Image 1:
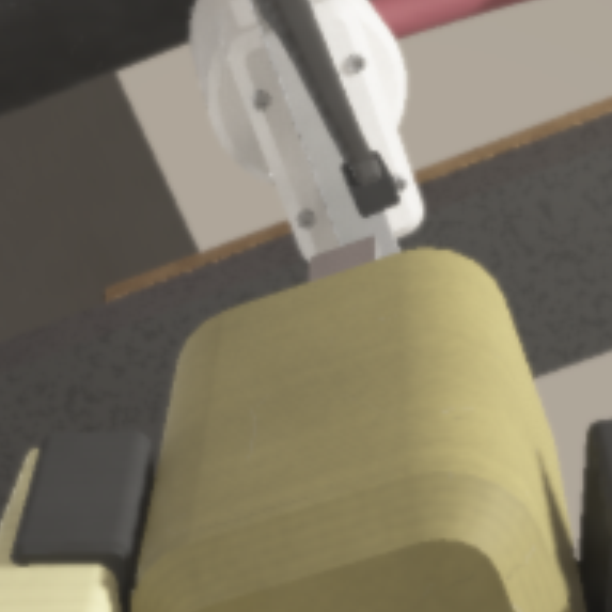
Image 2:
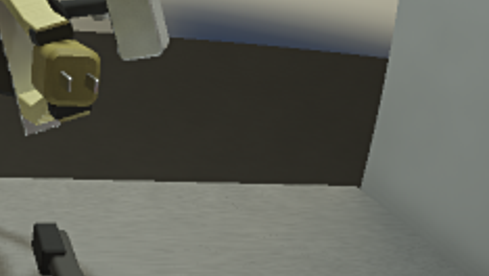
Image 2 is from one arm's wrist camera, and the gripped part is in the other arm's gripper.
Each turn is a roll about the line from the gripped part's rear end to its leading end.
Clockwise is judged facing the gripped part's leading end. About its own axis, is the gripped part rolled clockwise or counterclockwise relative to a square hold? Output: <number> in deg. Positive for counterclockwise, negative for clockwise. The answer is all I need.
-19

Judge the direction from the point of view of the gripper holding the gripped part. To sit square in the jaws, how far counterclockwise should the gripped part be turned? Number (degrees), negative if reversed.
-19

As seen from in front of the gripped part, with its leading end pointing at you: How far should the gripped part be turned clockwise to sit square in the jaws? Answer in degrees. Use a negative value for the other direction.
-19
